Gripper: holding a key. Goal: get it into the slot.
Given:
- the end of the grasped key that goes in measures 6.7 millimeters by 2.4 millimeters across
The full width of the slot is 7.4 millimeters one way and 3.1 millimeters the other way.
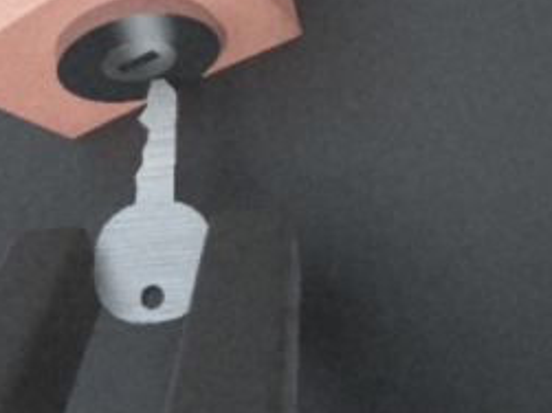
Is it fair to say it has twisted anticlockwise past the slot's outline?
No

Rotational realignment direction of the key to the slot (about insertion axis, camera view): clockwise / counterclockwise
counterclockwise

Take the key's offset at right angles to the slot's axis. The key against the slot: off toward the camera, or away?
away

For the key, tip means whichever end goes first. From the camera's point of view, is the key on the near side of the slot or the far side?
The far side.

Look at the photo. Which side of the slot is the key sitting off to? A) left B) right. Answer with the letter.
B

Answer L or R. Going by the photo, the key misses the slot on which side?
R

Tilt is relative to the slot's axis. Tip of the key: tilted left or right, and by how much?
Right by 10.9°

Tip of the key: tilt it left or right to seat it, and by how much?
Left by 10.9°
